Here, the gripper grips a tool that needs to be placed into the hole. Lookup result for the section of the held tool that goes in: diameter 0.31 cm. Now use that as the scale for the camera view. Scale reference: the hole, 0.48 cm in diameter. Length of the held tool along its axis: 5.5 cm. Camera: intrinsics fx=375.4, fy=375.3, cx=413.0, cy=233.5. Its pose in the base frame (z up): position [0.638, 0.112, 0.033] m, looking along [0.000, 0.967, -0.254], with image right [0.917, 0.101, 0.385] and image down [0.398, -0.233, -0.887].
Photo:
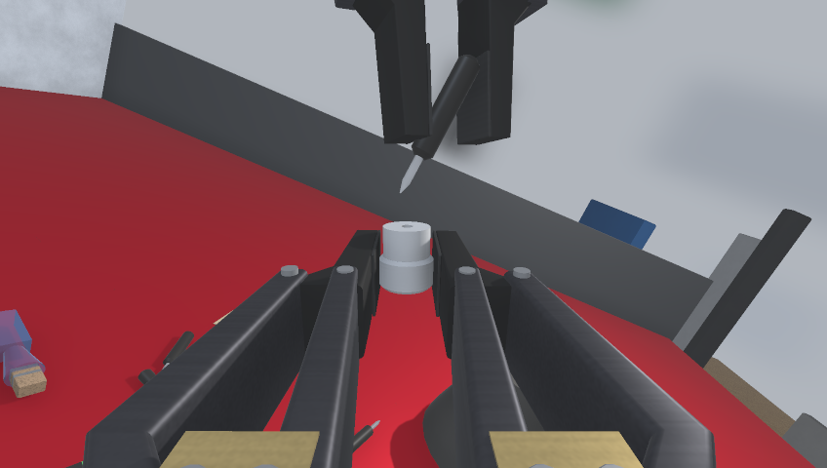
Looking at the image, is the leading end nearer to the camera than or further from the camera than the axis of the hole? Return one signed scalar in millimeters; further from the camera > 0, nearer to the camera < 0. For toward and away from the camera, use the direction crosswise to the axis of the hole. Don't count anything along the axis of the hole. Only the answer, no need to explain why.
-3.9
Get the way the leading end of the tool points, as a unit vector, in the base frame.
[-0.08, -0.23, -0.97]
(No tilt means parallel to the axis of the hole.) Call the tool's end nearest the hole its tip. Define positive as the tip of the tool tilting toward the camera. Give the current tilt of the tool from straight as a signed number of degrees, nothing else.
11
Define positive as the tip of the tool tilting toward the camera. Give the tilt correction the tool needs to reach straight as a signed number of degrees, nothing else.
-11
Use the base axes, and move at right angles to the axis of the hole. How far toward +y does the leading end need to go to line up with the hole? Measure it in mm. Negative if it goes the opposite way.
4.2
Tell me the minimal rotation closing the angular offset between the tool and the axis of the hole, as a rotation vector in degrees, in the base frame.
[13, -26, 5]
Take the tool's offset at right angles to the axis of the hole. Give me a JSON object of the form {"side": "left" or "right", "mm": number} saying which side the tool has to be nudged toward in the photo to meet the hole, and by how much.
{"side": "right", "mm": 2.6}
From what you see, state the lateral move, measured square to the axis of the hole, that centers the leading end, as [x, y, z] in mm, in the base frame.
[1.9, 4.2, 0.8]
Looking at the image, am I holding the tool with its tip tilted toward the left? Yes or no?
Yes
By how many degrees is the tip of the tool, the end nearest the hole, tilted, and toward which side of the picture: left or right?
28° to the left
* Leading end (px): [400, 193]
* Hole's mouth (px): [406, 226]
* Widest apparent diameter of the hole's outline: 12 px
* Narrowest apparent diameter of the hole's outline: 3 px
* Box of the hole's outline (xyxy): [400, 224, 413, 227]
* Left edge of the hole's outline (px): [400, 226]
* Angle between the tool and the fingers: 31°
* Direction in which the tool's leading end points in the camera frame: [-0.47, 0.88, 0.02]
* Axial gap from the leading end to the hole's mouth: 13.1 mm
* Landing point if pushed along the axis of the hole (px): [399, 228]
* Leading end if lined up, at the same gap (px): [407, 191]
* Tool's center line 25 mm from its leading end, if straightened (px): [400, 121]
